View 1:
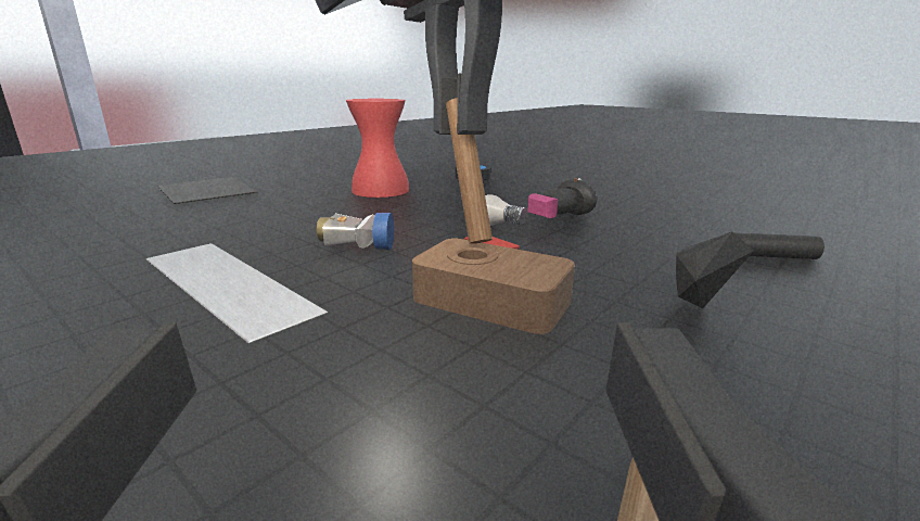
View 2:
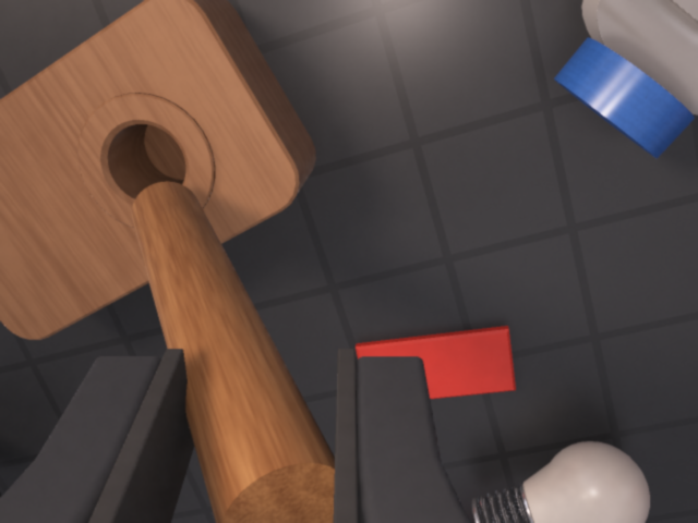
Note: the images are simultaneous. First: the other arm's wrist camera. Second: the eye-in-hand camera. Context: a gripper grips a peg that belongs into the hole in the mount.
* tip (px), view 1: x=480, y=241
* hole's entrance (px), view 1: x=472, y=253
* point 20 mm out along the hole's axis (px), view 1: x=473, y=217
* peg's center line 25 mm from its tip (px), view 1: x=473, y=197
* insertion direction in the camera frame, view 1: [-0.01, 0.93, 0.37]
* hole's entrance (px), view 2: x=144, y=165
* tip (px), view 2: x=166, y=213
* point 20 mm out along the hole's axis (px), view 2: x=99, y=193
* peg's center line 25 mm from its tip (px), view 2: x=188, y=268
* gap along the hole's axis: 4 mm
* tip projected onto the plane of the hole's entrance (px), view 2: x=173, y=207
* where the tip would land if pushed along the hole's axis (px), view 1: x=480, y=247

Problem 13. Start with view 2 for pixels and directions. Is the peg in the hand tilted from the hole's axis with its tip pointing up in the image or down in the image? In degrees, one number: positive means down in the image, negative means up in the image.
-5

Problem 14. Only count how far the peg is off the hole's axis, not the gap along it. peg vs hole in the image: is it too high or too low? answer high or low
low

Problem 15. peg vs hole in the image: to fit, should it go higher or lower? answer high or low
high

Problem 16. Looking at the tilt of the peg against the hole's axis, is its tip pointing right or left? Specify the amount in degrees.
28 degrees left

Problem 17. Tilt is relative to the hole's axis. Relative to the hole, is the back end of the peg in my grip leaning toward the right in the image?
Yes
